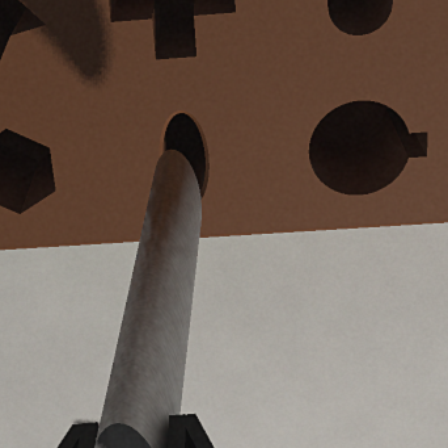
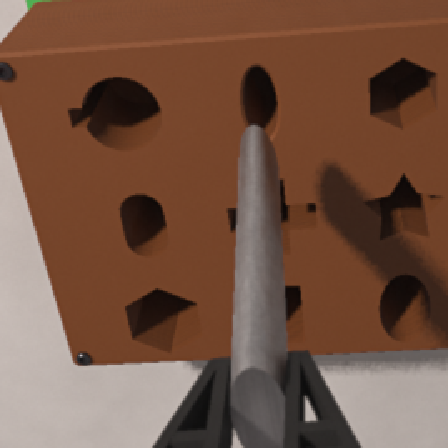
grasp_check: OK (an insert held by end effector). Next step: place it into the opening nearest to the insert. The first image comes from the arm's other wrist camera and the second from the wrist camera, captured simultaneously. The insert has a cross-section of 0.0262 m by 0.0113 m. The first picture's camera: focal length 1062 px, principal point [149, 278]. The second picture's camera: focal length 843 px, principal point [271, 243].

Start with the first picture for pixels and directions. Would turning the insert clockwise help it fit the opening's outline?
Yes.
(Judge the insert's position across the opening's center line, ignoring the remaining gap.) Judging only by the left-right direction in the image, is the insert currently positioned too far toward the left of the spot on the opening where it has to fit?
Yes
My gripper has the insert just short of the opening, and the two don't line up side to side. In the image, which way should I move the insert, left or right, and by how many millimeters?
Right, 1.3 mm
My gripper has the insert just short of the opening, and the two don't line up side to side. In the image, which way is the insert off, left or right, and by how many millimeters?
Left, 1.3 mm
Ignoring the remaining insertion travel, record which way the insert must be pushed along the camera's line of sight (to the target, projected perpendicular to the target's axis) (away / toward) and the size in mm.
Away, 4.0 mm
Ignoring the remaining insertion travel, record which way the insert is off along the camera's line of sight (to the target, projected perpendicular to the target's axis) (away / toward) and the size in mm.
Toward, 4.0 mm
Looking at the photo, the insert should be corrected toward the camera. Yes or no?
No
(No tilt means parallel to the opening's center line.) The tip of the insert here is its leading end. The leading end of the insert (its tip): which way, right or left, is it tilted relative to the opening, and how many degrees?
Right, 3°
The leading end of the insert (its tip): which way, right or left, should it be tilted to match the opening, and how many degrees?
Left, 3°
